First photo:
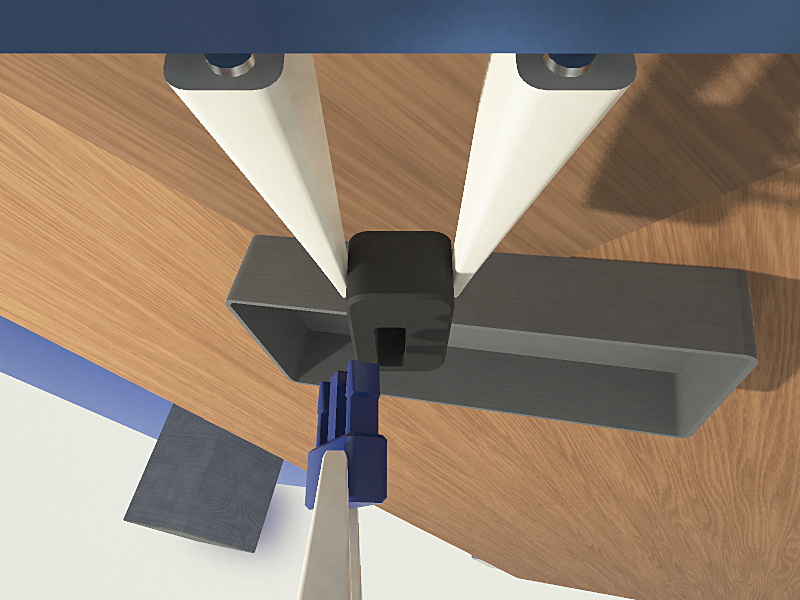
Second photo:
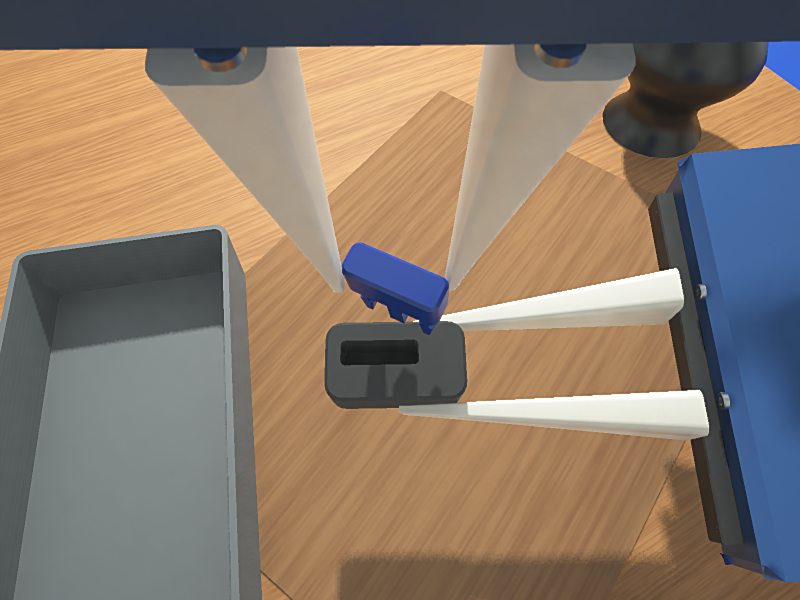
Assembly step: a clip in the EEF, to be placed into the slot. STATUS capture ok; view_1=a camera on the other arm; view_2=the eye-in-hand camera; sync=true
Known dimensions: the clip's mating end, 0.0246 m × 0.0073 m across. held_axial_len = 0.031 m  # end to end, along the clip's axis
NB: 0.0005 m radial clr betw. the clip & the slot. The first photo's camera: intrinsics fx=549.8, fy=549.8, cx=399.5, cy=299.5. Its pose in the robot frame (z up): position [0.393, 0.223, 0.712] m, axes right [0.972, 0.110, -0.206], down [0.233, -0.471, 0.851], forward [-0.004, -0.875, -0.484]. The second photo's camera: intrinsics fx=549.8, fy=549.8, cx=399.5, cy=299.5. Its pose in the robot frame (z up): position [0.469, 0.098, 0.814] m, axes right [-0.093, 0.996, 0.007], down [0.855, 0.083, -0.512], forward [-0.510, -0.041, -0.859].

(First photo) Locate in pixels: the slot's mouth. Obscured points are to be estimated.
[390, 348]
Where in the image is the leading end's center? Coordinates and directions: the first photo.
[347, 374]
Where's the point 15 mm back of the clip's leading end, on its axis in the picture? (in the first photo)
[345, 434]
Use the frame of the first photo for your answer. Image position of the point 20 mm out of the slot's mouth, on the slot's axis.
[390, 420]
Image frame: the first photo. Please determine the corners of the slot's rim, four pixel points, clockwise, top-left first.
[374, 327], [406, 327], [405, 366], [377, 366]
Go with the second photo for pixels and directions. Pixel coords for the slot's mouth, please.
[379, 352]
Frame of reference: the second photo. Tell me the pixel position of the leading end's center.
[402, 311]
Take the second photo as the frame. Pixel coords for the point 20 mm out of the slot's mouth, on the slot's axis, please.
[377, 336]
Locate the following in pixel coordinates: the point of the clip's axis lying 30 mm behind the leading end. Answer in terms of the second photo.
[394, 276]
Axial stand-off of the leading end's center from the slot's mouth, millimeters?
11 mm
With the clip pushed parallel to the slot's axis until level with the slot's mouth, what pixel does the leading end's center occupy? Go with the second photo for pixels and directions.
[402, 320]
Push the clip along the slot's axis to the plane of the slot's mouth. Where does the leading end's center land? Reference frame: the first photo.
[349, 336]
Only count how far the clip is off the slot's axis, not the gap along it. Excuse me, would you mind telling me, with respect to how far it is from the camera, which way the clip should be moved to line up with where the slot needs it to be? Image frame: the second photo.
Nearer the camera
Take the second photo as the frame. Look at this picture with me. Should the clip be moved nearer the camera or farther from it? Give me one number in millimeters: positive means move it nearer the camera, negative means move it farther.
+10 mm
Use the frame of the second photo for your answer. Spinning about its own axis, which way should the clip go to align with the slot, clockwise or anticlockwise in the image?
It should go anticlockwise.
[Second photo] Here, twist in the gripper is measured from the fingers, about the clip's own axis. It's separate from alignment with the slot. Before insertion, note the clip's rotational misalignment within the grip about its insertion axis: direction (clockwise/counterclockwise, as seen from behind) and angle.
Clockwise, 27°
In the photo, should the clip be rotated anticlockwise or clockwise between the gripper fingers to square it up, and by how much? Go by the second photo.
It should be rotated 27° anticlockwise between the fingers.
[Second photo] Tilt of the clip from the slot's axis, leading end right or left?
Right
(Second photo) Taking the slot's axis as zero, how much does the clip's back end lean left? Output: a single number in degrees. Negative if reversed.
5
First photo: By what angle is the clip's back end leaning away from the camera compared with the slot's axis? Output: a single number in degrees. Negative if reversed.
5
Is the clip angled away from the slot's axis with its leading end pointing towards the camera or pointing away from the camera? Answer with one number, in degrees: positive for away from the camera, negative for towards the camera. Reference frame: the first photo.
-5
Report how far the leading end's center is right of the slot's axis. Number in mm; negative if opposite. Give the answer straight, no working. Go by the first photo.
-11
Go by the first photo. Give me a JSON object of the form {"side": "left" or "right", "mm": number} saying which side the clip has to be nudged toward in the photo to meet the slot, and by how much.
{"side": "right", "mm": 11}
